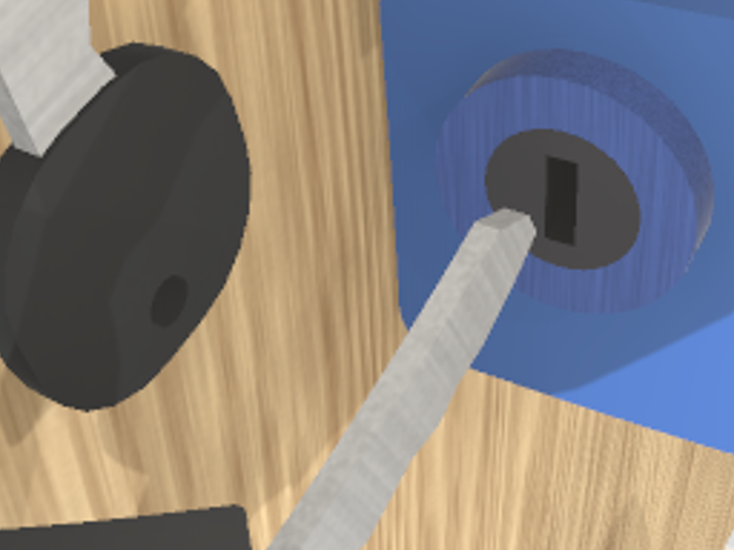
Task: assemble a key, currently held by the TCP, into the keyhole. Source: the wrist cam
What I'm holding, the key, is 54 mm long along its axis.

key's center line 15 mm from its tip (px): (417, 394)
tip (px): (520, 219)
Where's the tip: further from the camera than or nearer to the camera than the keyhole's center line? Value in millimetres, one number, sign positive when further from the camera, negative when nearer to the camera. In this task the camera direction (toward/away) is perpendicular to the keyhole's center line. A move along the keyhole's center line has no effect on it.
-5.0
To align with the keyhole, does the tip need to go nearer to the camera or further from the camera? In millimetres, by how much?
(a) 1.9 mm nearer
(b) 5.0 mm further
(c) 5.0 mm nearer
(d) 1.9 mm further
b
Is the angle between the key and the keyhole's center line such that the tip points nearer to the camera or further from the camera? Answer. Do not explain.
nearer
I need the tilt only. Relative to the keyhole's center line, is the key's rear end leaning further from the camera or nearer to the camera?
further
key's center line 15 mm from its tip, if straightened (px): (420, 351)
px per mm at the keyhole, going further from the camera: 9.0
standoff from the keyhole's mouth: 9.2 mm
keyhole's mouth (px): (561, 201)
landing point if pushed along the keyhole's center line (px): (570, 151)
